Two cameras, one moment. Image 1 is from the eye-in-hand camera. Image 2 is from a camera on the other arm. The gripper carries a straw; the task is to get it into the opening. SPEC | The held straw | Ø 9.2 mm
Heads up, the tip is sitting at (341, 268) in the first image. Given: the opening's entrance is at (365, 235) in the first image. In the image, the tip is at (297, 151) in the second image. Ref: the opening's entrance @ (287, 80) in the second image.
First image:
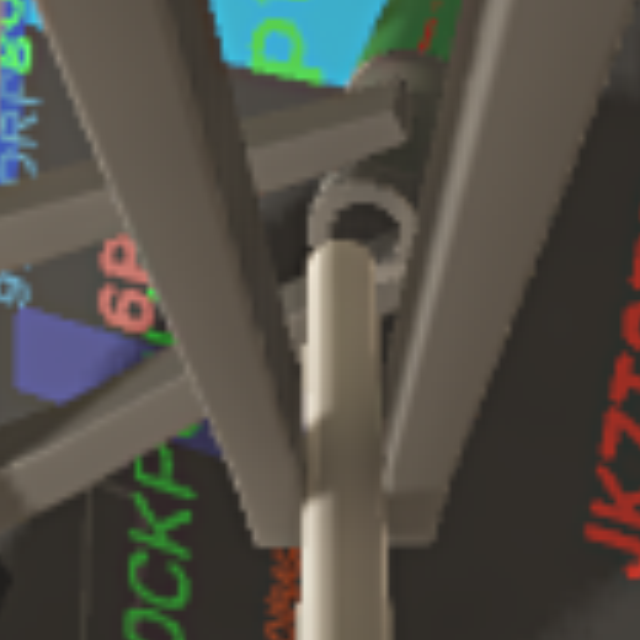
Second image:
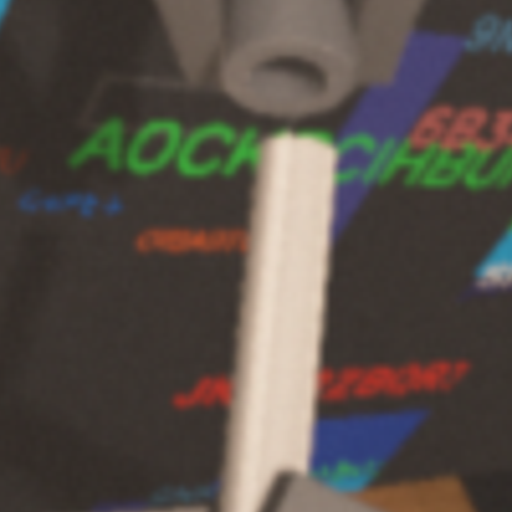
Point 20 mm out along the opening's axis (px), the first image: (339, 308)
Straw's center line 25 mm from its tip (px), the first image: (342, 370)
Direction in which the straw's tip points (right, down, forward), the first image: [-0.03, -0.57, 0.82]
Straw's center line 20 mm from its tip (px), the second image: (281, 310)
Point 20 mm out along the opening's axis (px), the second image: (285, 219)
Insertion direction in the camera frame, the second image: [0.00, -0.77, 0.64]
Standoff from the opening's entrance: 11.0 mm
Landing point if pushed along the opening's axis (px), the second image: (297, 76)
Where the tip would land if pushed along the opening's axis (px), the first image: (355, 230)
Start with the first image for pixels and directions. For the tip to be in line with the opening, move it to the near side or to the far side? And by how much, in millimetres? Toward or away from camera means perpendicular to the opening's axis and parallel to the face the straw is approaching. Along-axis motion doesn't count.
0.3 mm to the far side
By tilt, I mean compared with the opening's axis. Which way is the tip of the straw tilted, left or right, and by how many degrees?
Left, 10 degrees
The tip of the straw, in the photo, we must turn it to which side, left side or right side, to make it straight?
right
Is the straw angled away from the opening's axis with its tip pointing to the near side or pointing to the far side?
Far side
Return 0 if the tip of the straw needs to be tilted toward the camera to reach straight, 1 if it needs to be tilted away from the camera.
0
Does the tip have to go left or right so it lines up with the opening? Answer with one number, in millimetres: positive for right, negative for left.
1.5
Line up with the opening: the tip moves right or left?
Right
